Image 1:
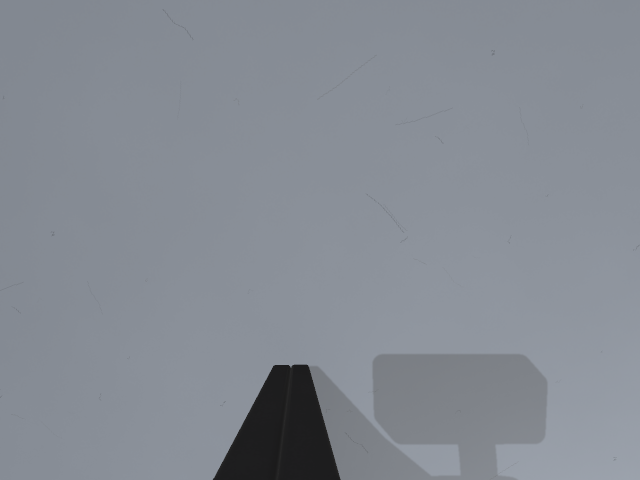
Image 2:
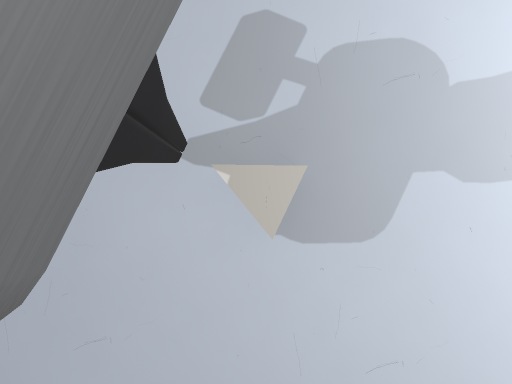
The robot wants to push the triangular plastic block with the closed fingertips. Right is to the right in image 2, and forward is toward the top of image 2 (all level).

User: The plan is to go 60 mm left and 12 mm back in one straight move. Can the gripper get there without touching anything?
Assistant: Yes
